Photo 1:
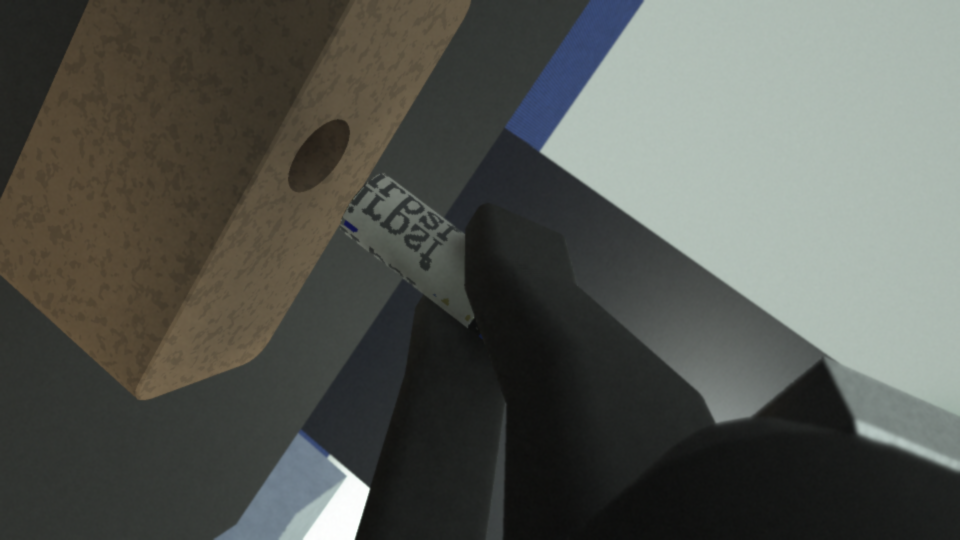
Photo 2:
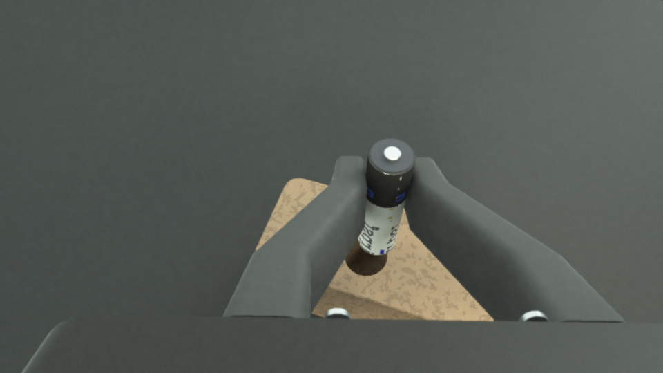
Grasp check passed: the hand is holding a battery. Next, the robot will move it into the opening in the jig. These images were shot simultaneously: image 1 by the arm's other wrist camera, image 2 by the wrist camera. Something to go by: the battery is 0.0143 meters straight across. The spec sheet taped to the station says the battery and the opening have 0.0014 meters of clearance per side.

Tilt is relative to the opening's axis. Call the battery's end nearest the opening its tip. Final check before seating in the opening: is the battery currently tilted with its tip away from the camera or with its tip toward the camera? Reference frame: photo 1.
It is tilted with its tip 6° toward the camera.

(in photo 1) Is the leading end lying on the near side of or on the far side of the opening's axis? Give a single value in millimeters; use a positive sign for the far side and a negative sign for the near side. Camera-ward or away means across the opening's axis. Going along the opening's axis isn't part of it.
+4

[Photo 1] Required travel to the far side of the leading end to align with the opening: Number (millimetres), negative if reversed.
-4
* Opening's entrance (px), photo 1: (319, 156)
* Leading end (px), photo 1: (362, 201)
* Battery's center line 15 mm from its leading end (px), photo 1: (421, 246)
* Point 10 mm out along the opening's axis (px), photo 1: (358, 185)
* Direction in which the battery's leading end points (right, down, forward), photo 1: [-0.79, -0.60, 0.08]
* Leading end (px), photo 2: (376, 238)
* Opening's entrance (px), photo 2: (365, 255)
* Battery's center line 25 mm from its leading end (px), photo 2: (383, 202)
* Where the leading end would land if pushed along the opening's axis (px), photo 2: (375, 250)
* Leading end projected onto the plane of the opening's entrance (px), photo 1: (321, 170)
